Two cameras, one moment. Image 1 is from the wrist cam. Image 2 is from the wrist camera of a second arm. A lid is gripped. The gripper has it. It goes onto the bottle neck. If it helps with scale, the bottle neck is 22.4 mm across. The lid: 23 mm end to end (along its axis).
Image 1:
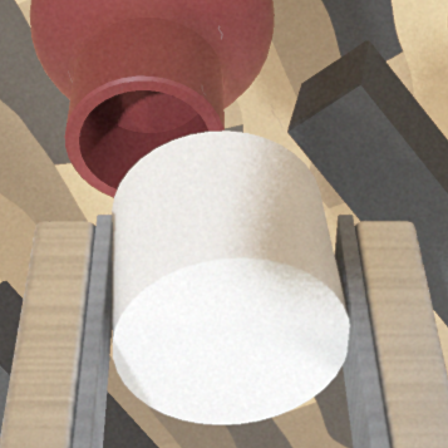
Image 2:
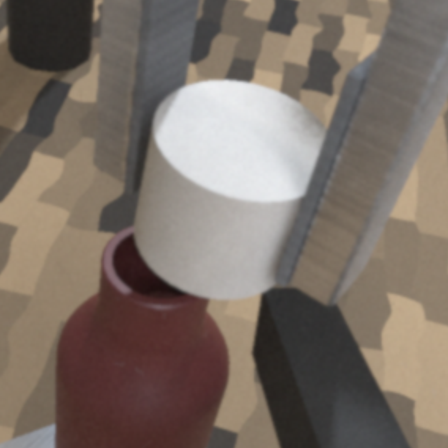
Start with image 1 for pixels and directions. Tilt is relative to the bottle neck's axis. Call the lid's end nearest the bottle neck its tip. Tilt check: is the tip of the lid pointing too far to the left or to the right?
left
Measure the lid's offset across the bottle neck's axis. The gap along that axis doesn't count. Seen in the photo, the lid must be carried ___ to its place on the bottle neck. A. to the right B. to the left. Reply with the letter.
B
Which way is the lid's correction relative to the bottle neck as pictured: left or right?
Left
